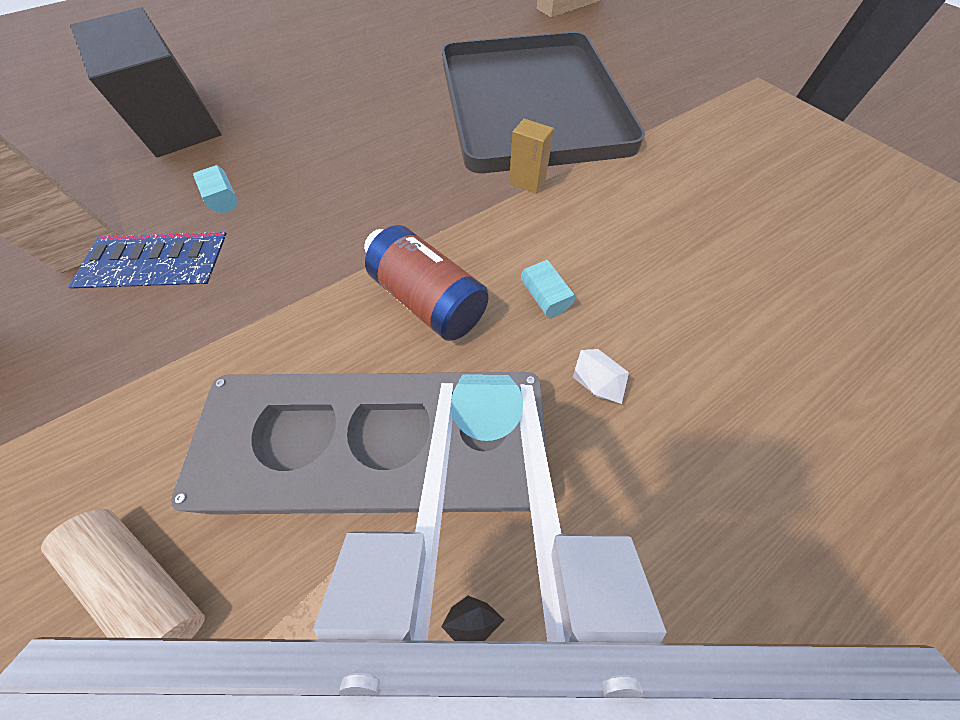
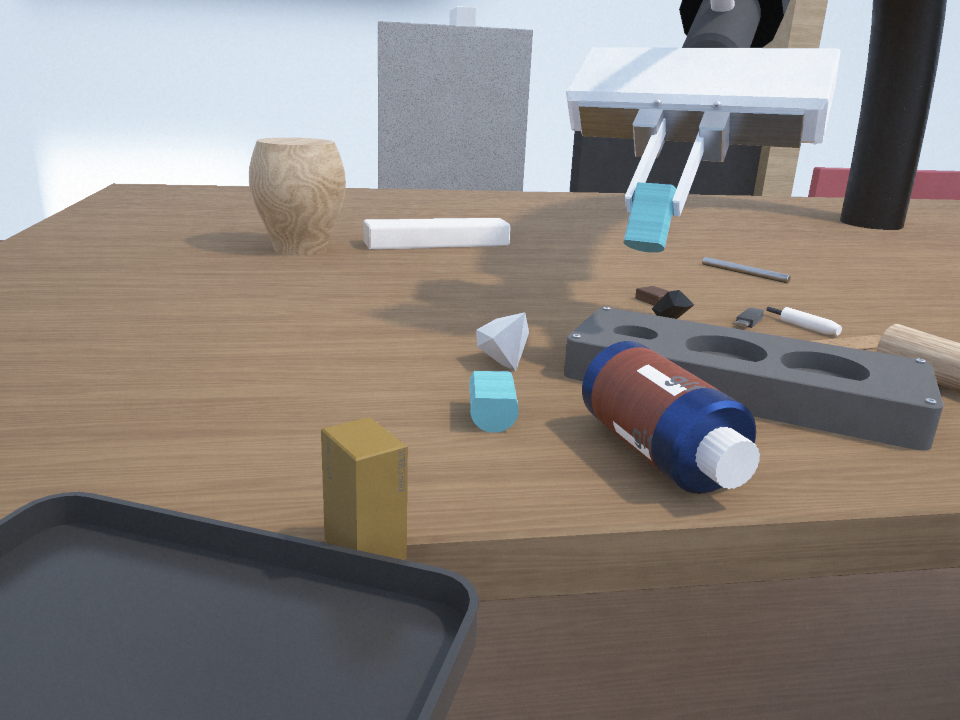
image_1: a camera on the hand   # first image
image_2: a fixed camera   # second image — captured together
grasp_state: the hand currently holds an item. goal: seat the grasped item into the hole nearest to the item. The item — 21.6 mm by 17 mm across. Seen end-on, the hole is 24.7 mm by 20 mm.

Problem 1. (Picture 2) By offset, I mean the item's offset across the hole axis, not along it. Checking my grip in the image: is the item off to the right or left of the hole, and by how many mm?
Left, 1.2 mm

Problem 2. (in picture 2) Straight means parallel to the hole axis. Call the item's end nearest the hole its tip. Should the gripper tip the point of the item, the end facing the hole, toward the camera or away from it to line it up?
Away from it

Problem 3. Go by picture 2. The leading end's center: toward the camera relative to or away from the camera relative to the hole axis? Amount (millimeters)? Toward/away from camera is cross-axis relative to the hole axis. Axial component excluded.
0.0 mm

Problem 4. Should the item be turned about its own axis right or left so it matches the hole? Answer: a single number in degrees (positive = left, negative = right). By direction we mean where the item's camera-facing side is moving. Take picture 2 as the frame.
-2

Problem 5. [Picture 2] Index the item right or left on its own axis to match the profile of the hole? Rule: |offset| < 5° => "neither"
neither
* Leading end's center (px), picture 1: x=485, y=390
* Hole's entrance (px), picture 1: x=483, y=427
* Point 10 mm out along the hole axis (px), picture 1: x=483, y=421
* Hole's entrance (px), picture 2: x=635, y=332
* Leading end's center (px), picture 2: x=643, y=245
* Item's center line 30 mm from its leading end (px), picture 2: x=655, y=192
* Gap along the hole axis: 48.4 mm
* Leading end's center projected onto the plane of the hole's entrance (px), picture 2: x=633, y=332
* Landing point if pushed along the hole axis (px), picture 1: x=485, y=426
